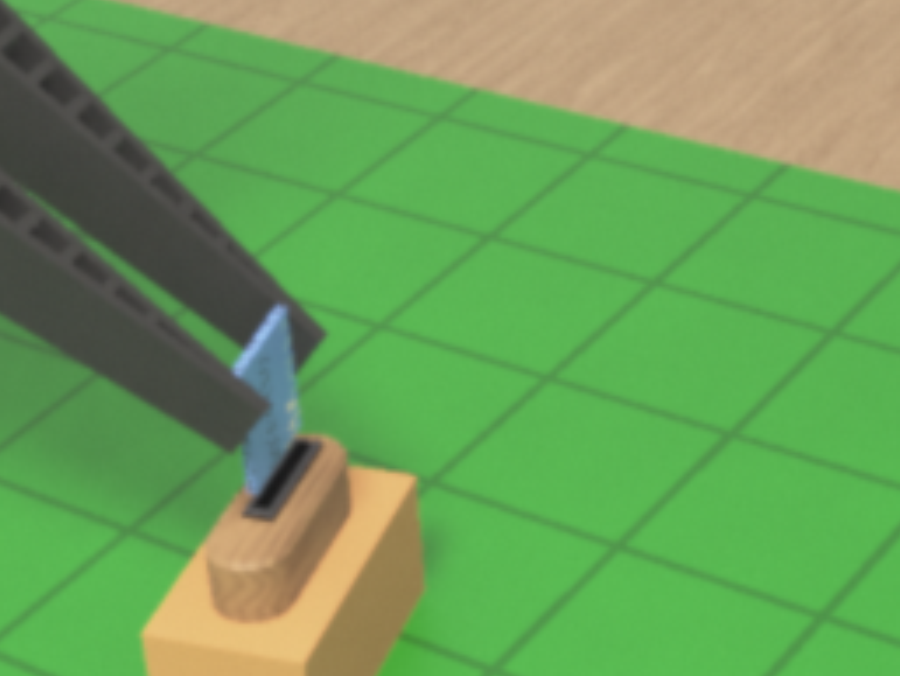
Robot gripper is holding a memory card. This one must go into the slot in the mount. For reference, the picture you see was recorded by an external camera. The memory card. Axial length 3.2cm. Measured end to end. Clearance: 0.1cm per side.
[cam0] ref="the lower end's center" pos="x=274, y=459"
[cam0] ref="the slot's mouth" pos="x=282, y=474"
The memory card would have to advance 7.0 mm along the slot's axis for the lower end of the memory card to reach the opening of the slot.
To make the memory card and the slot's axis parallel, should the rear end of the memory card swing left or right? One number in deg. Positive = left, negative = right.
-1
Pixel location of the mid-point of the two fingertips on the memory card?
x=281, y=393
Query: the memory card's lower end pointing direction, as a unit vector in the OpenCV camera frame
[0.11, 0.75, 0.65]
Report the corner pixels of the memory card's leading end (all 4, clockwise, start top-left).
x=292, y=425, x=301, y=426, x=257, y=495, x=247, y=493
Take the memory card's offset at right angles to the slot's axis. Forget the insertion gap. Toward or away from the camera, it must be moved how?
Away from the camera
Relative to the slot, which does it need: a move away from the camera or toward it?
away
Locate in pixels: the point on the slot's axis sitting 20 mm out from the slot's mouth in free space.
x=273, y=397
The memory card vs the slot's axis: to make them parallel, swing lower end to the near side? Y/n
yes
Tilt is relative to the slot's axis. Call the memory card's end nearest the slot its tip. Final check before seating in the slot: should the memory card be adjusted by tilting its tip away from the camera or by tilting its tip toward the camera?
It should be adjusted by tilting its tip 4° toward the camera.
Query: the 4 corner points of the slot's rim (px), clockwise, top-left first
x=296, y=440, x=313, y=442, x=268, y=510, x=251, y=507
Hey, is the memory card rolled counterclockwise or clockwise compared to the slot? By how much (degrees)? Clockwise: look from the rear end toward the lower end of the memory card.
clockwise, 2°
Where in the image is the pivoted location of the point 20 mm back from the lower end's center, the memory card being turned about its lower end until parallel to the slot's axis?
x=265, y=381
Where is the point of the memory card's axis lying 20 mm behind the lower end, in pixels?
x=264, y=385
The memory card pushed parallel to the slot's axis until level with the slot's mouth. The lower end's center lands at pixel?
x=278, y=486
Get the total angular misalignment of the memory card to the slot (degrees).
4°
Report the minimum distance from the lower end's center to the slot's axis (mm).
4.4 mm
